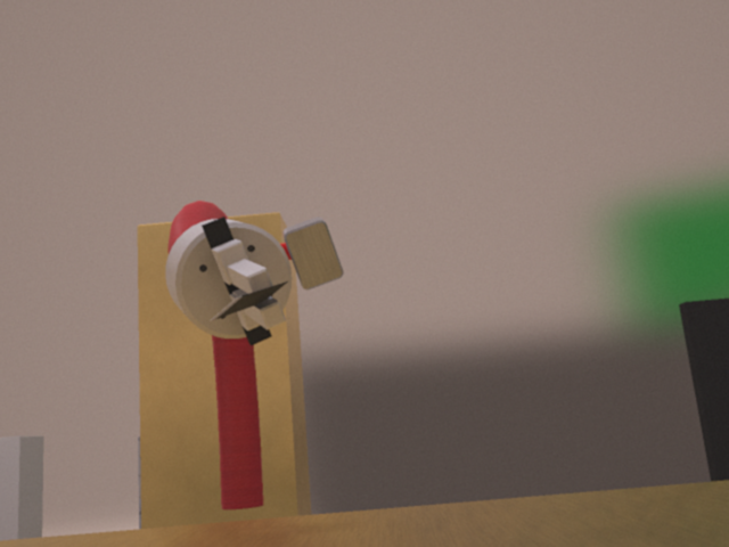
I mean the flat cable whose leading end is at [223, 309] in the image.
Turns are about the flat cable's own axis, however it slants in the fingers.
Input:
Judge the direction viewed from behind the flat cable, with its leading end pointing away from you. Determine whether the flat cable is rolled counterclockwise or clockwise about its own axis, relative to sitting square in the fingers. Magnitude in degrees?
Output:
23 degrees clockwise
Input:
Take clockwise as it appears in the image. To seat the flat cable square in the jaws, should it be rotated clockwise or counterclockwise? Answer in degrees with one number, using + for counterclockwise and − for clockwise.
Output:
-23
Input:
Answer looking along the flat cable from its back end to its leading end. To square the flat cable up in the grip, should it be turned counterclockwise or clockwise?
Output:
Counterclockwise
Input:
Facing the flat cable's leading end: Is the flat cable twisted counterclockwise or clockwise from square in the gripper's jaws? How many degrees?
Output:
23 degrees counterclockwise
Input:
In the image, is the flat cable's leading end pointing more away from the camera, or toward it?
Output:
Toward
